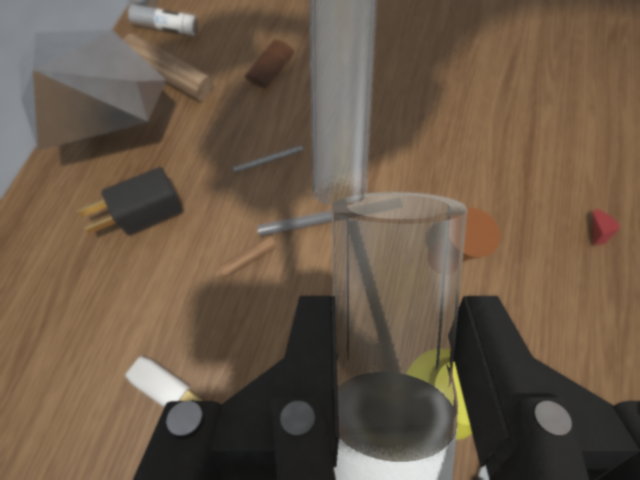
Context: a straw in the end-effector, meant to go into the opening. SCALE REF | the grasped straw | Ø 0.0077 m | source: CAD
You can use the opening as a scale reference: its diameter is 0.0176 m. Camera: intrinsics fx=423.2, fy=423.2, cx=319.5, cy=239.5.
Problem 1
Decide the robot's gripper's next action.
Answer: Swing the straw's back end 2 degrees left and 12 degrees away from the camera, pivoting on its tip. Move the straw 9.1 mm right and 12.1 mm away from the camera. Then guide it straight in.
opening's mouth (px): (397, 205)
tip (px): (339, 194)
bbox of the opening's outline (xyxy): [346, 194, 450, 219]
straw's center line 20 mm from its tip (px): (342, 42)
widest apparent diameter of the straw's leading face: 53 px
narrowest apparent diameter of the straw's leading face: 22 px
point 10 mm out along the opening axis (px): (399, 146)
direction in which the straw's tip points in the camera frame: [0.00, 0.86, 0.50]
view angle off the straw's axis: 66 degrees
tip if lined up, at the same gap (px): (398, 179)
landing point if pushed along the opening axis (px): (339, 224)
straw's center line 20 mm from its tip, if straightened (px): (337, 42)
